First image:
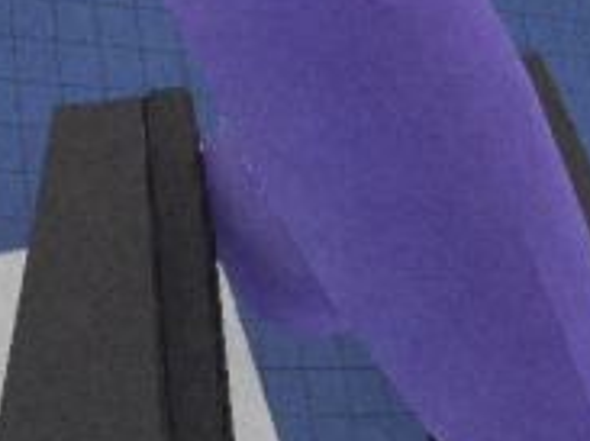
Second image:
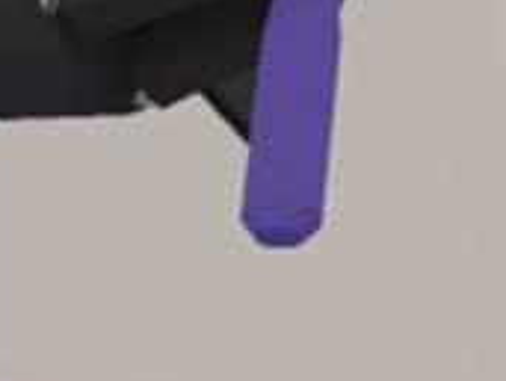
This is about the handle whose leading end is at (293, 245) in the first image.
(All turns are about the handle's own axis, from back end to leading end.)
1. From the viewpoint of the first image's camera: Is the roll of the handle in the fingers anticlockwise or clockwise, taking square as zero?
anticlockwise
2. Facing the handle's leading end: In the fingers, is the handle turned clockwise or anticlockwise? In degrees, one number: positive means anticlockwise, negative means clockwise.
-22.2
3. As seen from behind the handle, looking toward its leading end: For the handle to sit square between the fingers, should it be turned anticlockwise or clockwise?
clockwise
